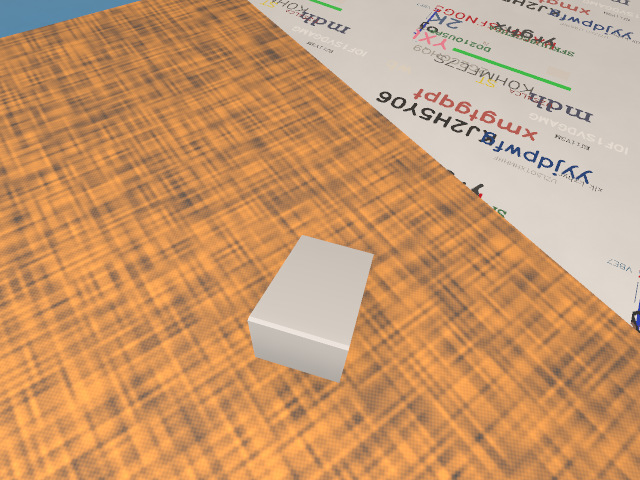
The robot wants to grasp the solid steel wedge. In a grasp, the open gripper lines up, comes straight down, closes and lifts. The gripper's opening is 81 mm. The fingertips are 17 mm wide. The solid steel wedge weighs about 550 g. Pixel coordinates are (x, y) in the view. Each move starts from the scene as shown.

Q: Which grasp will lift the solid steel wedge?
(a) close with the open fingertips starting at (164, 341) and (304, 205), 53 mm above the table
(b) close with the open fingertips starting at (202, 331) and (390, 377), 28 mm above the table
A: (b)

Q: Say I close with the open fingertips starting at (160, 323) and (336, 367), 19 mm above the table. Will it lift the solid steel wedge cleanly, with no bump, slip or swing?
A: No

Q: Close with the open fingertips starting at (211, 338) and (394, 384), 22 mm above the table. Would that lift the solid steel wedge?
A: Yes

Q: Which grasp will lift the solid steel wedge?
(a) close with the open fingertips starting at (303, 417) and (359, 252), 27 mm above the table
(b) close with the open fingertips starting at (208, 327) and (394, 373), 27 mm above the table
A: (b)

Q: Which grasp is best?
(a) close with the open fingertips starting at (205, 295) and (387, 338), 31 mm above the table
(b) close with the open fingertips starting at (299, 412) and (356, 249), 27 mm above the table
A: (a)
